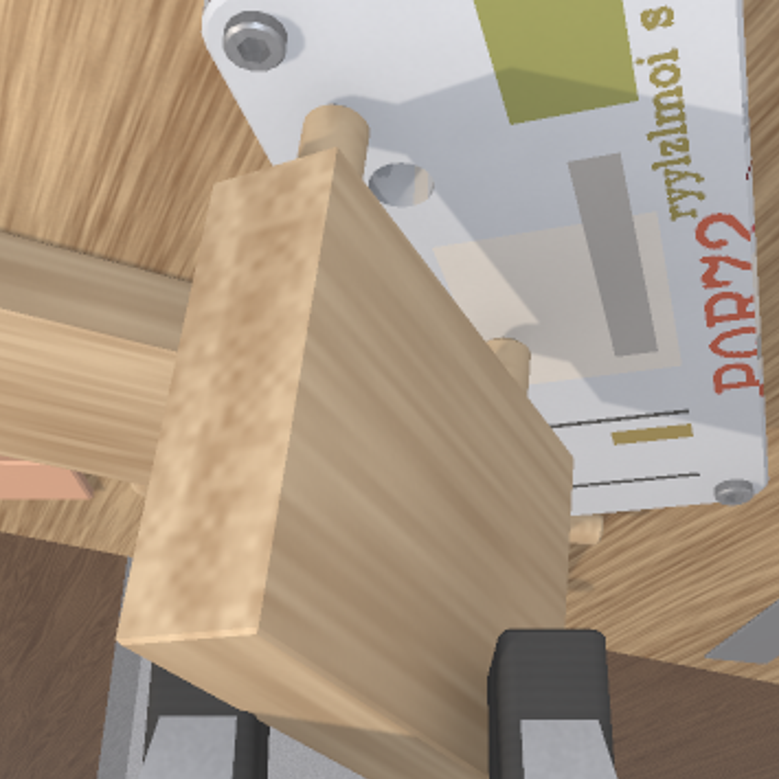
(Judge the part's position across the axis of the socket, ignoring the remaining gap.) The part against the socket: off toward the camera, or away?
toward the camera
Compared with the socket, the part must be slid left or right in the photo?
Right
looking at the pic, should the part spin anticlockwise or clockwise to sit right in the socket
clockwise
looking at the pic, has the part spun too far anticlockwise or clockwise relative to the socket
anticlockwise
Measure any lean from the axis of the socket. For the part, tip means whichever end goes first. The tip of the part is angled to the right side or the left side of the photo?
It is angled to the right side.
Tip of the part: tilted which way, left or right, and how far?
4.1° to the right
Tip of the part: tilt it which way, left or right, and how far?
4.1° to the left
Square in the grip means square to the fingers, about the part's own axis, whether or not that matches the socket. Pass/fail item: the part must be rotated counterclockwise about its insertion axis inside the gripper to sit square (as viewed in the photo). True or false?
False
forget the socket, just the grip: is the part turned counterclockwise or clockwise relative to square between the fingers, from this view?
counterclockwise
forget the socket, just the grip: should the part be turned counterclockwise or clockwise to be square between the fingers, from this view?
clockwise
